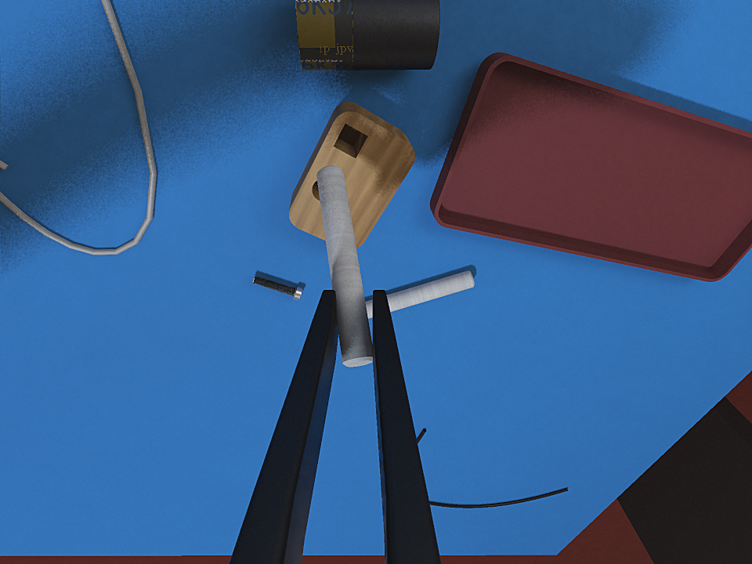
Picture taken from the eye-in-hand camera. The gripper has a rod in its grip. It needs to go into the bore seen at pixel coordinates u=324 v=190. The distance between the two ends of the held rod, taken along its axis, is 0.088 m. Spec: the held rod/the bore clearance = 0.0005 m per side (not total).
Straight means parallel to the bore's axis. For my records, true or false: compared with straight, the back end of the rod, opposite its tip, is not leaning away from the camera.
False
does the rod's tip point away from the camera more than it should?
no
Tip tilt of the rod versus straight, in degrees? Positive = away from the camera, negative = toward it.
-33.1°
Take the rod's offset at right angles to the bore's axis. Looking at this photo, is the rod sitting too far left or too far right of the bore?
It's sitting too far right.
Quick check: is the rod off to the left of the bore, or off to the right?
It's off to the right.
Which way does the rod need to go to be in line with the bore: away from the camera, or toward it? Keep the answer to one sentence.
It needs to go away from the camera.
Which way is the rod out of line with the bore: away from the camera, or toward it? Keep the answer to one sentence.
It is out of line toward the camera.
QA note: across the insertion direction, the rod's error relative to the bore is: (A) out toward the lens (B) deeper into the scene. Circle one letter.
A
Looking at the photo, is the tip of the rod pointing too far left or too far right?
It's pointing too far left.
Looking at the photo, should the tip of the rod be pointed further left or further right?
It should be pointed further right.
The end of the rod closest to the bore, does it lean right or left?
It leans left.
